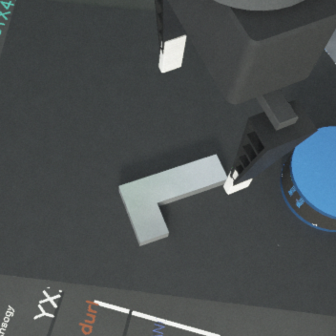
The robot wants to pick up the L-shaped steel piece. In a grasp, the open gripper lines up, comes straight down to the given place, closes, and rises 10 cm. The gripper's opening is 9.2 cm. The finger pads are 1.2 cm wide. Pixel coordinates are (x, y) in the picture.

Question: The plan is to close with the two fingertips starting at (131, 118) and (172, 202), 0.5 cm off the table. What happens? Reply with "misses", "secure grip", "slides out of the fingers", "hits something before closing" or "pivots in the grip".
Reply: secure grip
